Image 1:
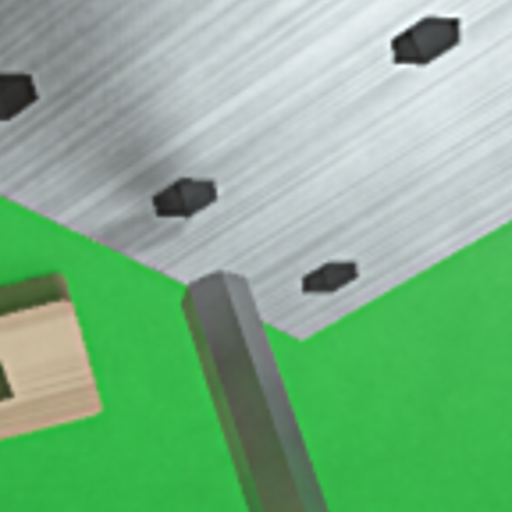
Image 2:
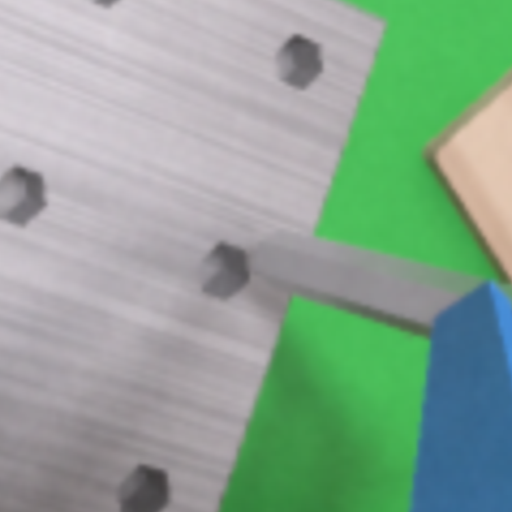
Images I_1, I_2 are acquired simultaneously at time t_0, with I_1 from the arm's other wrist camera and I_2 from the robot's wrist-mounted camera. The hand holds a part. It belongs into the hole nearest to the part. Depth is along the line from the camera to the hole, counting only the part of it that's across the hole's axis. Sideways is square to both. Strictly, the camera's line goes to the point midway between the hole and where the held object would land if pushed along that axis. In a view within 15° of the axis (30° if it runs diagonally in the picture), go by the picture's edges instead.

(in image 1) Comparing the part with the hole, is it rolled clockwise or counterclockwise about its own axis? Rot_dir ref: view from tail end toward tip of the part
Clockwise
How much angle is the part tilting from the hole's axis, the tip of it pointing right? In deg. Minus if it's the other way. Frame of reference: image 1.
-1
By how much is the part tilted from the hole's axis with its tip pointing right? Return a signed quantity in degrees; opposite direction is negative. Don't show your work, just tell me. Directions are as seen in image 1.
-1
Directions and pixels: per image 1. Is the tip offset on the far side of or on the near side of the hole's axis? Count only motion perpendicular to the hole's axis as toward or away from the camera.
Far side
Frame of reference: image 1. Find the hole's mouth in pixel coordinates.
(185, 198)
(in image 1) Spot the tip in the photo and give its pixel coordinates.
(211, 286)
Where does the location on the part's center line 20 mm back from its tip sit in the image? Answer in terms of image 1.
(278, 482)
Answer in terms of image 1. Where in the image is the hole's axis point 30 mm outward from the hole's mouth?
(275, 489)
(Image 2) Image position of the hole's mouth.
(224, 271)
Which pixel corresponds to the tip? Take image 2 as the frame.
(276, 258)
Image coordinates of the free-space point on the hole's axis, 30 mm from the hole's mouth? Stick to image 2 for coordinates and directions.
(348, 329)
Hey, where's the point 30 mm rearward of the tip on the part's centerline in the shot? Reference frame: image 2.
(420, 299)
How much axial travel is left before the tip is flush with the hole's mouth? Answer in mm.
7.5 mm
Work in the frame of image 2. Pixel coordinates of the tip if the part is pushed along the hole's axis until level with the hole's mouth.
(249, 246)
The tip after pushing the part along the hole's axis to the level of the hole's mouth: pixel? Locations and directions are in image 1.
(191, 220)
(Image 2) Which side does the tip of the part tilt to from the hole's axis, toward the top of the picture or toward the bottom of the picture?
Down
